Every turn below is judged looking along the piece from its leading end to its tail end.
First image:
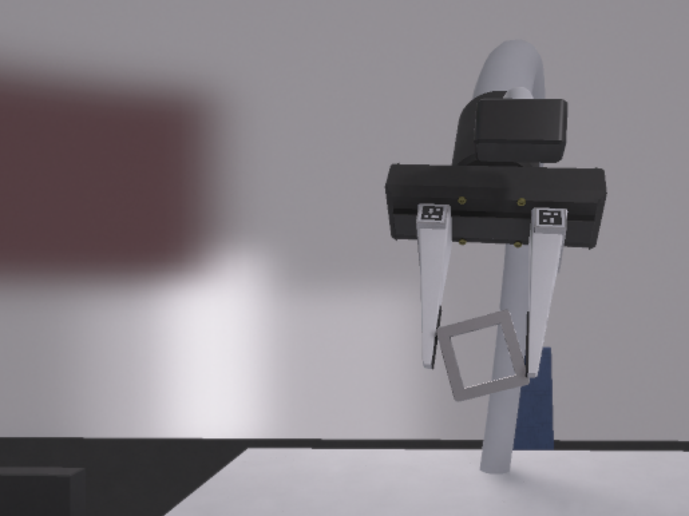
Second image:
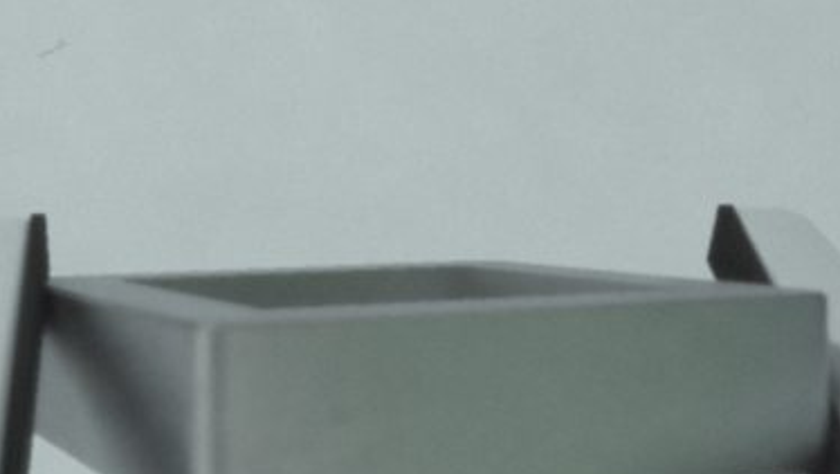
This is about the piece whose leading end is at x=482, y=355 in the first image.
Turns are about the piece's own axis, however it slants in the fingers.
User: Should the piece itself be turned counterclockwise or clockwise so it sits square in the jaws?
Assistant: Clockwise
